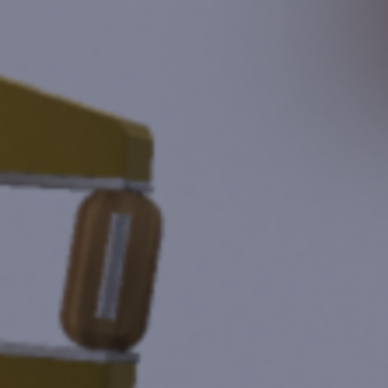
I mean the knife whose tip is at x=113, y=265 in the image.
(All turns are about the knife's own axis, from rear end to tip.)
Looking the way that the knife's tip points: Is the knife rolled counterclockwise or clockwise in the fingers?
Counterclockwise
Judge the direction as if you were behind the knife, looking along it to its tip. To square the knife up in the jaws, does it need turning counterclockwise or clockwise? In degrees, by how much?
5 deg clockwise
